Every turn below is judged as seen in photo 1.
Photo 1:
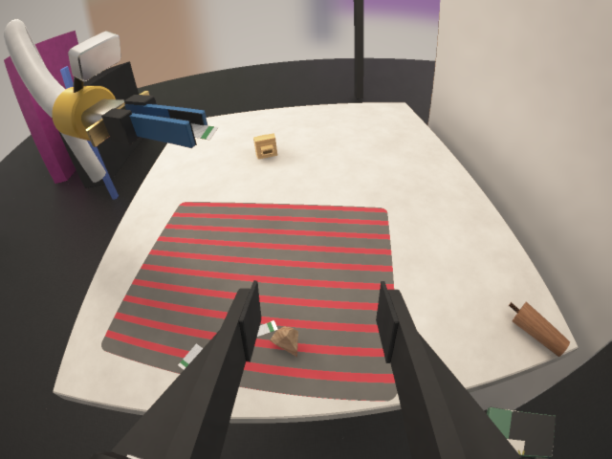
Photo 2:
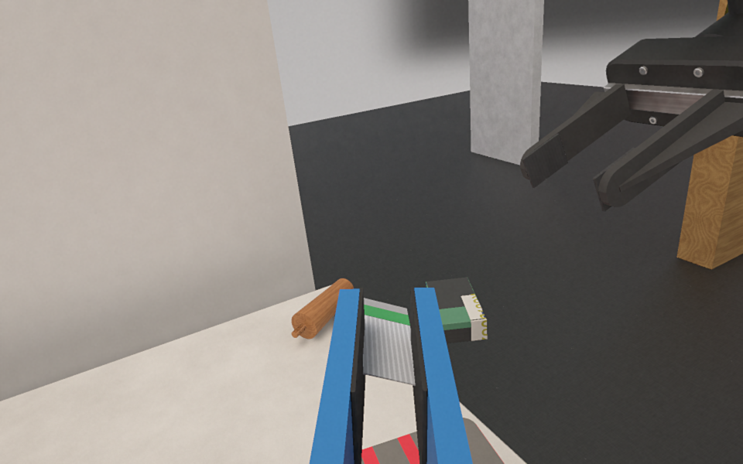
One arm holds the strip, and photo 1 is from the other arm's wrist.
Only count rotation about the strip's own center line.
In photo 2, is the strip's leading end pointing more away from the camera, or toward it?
Away
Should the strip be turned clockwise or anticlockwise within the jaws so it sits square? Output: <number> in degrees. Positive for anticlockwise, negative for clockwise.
-17.8
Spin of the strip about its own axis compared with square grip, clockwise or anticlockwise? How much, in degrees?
Anticlockwise, 17.8°
